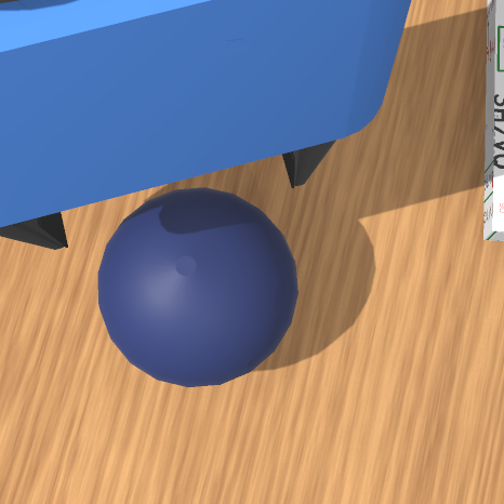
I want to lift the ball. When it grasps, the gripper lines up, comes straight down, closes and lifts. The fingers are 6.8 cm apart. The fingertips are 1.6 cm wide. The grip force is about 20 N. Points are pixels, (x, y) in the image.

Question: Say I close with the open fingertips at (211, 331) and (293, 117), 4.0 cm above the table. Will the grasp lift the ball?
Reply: No.
